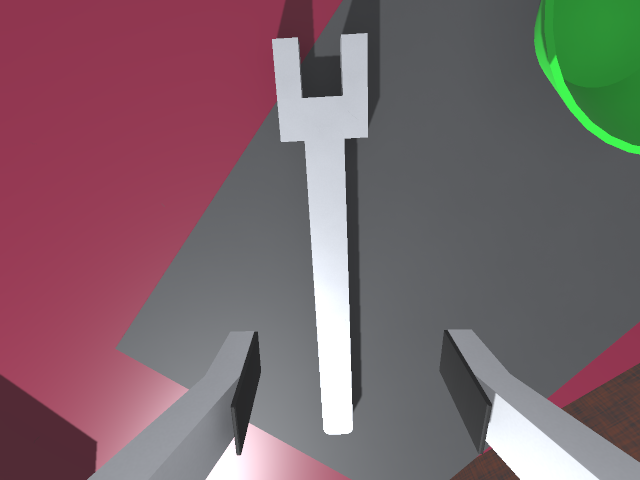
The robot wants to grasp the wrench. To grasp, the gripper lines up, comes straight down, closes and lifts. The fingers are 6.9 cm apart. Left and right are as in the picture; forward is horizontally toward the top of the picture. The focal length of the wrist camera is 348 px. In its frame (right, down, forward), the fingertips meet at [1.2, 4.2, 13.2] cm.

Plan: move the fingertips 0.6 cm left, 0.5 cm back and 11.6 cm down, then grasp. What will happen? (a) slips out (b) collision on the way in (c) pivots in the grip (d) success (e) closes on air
d

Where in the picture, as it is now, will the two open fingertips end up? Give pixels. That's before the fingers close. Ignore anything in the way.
[279, 254] and [378, 253]
